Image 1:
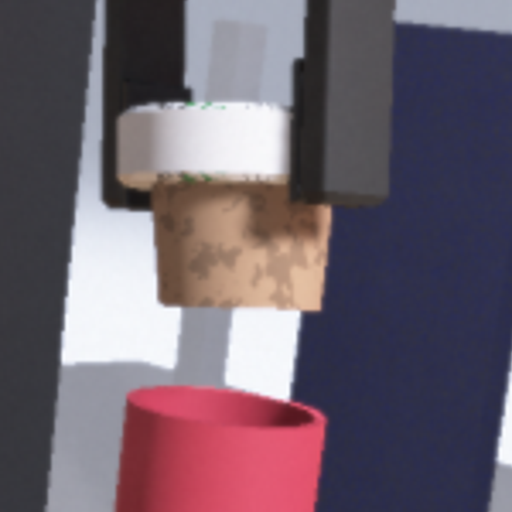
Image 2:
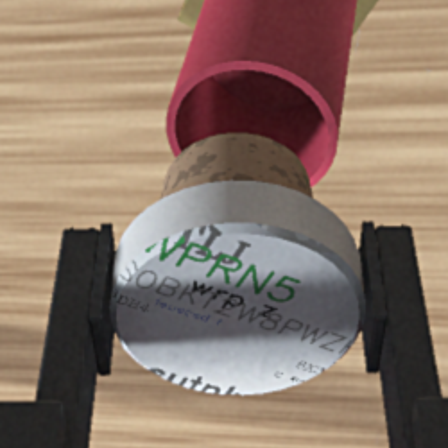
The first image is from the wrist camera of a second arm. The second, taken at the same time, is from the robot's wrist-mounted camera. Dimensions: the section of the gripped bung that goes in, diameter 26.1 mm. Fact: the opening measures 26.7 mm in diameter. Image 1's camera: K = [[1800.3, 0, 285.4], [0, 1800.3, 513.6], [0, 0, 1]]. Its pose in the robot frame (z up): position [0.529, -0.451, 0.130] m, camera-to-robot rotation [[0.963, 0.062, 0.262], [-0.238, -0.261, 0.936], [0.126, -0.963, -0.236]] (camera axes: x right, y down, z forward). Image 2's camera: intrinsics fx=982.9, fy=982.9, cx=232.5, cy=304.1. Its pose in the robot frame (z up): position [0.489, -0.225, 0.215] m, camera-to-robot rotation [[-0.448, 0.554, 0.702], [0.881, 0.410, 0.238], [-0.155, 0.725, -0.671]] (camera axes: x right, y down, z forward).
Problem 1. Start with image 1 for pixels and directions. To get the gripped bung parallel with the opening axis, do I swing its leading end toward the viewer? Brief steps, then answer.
If it were straight, the gripped bung would be seen about 83° from end-on
It's seen about 90° from end-on
Its back end leans 90 - 83 = 7° away from the viewer, so its leading end points toward the viewer
=> No
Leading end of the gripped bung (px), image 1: (239, 308)
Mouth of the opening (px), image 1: (226, 407)
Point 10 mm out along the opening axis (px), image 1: (234, 340)
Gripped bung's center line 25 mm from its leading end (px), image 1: (243, 135)
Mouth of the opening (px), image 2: (250, 136)
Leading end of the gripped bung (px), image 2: (236, 192)
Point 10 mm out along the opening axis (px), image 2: (242, 173)
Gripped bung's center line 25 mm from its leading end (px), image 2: (237, 307)
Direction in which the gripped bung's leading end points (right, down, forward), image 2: [0.00, -0.74, 0.67]
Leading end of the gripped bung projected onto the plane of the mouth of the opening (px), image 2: (249, 136)
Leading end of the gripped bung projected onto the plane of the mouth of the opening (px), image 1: (227, 407)
